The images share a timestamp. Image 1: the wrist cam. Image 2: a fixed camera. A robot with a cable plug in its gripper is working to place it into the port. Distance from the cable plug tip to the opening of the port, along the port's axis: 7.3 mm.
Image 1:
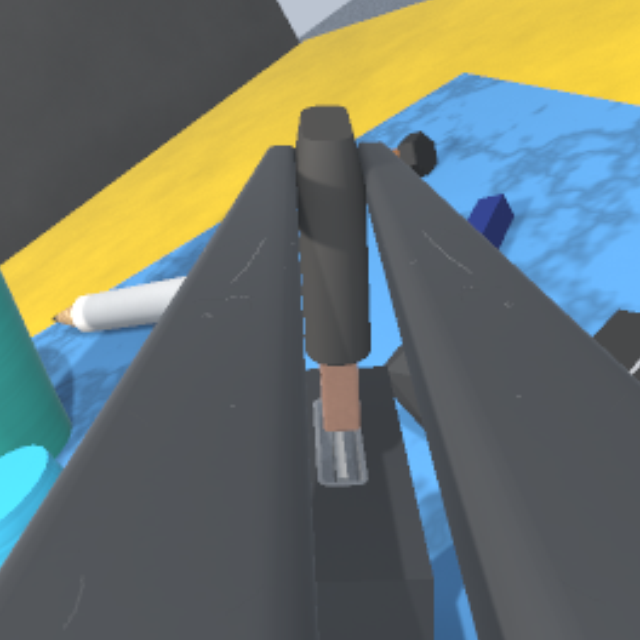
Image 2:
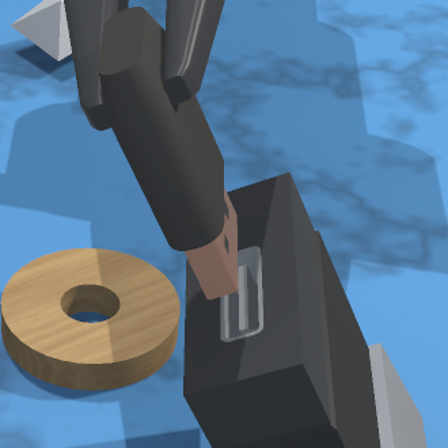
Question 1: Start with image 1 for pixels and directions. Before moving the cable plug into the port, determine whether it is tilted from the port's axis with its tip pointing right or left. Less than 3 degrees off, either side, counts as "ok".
ok

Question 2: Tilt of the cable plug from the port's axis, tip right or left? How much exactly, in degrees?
right, 0.5 degrees

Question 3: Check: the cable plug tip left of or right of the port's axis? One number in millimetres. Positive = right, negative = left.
0.1

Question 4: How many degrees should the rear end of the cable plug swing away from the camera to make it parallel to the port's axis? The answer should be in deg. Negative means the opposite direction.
0.6

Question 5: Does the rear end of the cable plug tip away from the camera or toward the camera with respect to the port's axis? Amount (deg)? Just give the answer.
toward, 0.6 degrees
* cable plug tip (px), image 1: (338, 391)
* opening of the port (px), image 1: (338, 438)
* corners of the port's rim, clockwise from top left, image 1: (317, 401), (352, 399), (363, 481), (323, 482)
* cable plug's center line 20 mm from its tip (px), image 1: (332, 257)
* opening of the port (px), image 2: (241, 292)
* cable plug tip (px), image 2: (222, 257)
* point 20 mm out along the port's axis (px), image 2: (192, 191)
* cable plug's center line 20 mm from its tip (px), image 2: (173, 149)
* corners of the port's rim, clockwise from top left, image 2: (224, 258), (256, 248), (259, 330), (225, 339)
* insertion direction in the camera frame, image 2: [0.46, 0.69, 0.56]
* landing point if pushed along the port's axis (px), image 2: (240, 293)
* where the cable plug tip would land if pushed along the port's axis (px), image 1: (339, 438)

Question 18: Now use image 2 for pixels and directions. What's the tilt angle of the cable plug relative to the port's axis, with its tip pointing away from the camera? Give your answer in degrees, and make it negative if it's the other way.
-0.4
